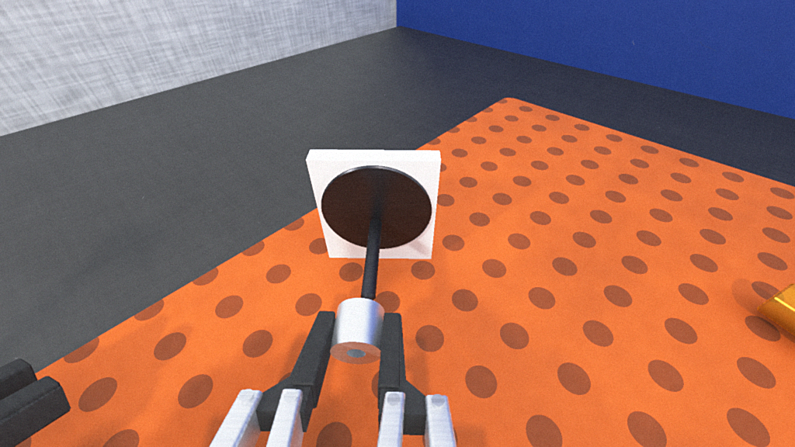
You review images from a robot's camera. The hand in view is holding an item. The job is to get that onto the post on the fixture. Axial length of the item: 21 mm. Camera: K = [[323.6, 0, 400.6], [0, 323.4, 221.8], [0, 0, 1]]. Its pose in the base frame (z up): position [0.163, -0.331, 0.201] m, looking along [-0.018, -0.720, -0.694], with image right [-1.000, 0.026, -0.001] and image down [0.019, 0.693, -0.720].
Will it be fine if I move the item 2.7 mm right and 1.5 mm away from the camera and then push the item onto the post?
Yes. It's already straight, so go ahead.
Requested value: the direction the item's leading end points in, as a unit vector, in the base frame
[-0.04, -1.00, 0.00]
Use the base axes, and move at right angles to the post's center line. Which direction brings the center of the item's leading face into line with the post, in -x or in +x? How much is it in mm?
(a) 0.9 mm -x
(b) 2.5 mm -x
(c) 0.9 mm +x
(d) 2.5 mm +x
b
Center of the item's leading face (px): x=361, y=310
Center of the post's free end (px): x=367, y=299
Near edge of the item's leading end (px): x=362, y=297
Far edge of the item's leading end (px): x=360, y=322
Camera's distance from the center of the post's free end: 17.1 cm
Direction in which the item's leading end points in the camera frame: [0.02, -0.69, 0.72]
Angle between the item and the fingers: 20 degrees
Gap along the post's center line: 7.3 mm
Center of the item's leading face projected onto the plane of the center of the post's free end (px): x=362, y=297
